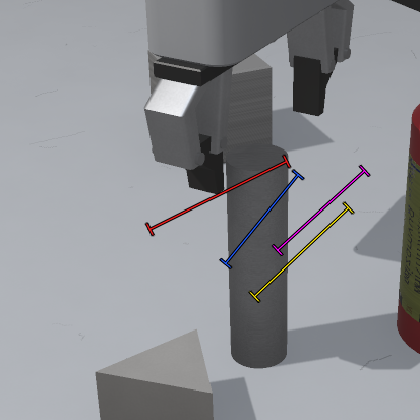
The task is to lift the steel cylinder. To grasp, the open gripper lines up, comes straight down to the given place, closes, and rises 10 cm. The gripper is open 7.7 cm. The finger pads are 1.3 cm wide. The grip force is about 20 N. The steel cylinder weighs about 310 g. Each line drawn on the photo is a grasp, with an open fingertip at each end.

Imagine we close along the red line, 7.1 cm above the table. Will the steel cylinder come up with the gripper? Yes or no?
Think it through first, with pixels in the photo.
Open fingertips: (149, 229) and (286, 161)
Way in: clear.
The fingers overlap it by 2.0 cm from their tips.
They only catch its edge, so the first finger pushes it aside.
Answer: No
